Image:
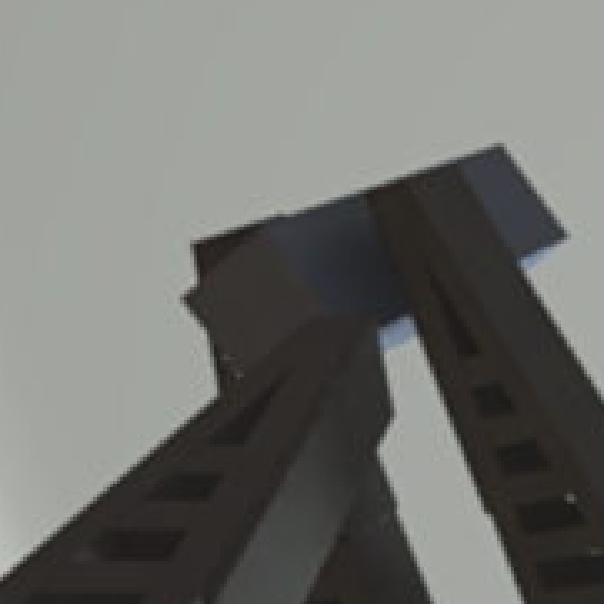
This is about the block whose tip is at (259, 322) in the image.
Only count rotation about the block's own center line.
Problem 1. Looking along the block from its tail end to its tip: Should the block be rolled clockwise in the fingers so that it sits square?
no
